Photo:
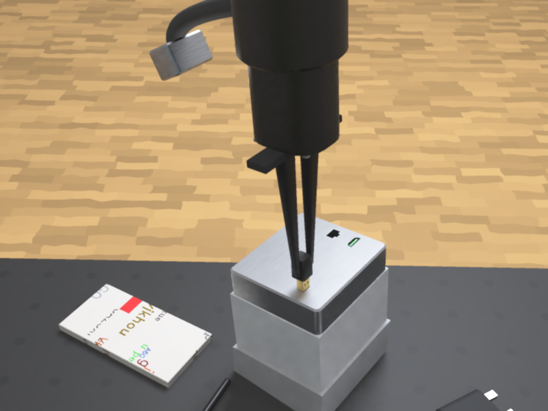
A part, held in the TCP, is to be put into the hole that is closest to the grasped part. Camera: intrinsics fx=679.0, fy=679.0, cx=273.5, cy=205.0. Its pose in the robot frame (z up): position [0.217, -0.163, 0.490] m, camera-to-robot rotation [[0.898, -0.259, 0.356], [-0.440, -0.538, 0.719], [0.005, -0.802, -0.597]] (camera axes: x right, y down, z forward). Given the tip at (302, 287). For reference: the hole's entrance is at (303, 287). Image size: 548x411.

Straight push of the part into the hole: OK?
Yes. It's lined up and straight, so slide it straight in.

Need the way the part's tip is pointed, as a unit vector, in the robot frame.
[0.03, -0.08, -1.00]
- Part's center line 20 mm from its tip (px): (301, 267)
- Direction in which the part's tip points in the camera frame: [0.06, 0.83, 0.55]
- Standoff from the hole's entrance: 0 mm
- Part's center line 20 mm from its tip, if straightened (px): (301, 267)
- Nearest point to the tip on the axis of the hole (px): (303, 287)
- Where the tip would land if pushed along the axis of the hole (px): (302, 287)
